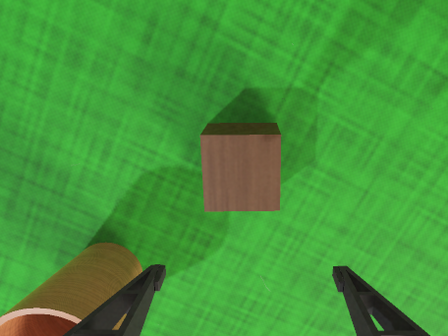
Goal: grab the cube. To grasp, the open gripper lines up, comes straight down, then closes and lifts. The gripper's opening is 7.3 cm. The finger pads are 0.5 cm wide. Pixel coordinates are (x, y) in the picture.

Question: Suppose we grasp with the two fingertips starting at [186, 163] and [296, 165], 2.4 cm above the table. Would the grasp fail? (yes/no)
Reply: no
